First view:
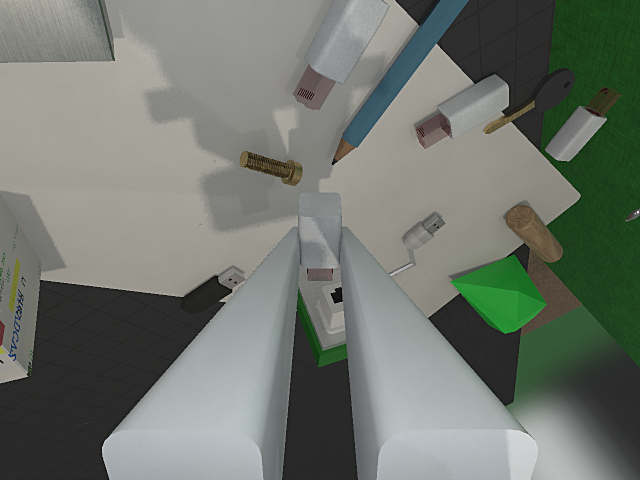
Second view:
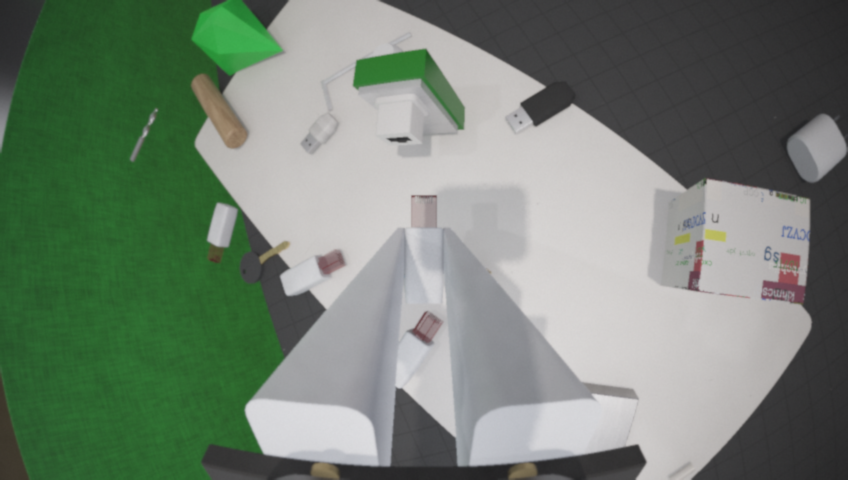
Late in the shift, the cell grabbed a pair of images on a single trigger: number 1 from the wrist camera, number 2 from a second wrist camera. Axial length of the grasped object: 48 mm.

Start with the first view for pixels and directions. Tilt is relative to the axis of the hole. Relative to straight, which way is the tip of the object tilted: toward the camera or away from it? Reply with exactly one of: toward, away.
away

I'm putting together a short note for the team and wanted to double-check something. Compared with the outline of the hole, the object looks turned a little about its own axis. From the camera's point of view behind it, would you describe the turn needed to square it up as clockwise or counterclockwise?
Counterclockwise

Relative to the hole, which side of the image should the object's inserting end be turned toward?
Left

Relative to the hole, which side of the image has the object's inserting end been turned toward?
Right

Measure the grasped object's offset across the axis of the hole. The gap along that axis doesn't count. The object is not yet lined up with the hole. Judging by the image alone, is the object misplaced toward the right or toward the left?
Toward the left

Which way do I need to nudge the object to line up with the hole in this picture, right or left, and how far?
Right, 13 mm

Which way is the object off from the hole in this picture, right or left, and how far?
Left, 13 mm

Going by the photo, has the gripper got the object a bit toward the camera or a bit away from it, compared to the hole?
A bit toward the camera, 10 mm.

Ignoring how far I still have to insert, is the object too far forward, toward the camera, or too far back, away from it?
It's too far forward.

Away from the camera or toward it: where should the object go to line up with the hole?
Away from it
